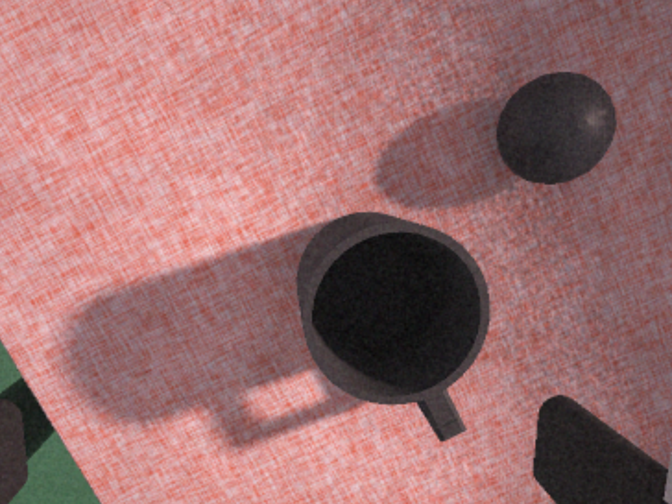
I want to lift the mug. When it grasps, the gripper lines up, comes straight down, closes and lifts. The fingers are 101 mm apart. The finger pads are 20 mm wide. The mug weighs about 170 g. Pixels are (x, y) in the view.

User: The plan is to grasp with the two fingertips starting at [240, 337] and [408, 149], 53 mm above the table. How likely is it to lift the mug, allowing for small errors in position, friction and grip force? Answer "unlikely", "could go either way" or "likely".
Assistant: unlikely
